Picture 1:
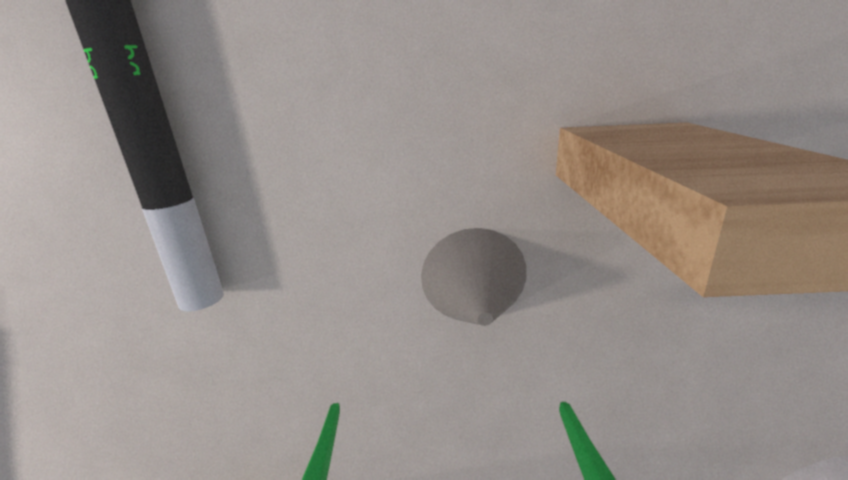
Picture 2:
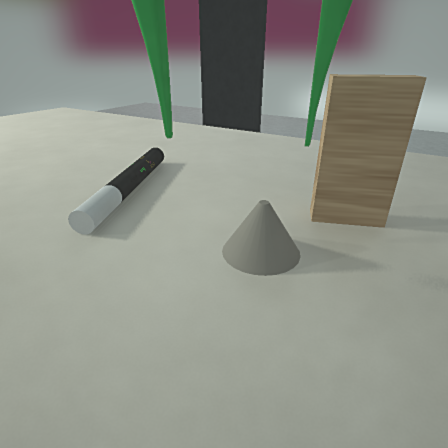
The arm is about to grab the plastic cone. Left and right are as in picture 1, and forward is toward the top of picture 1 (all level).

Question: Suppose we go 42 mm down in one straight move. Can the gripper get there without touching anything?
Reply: Yes
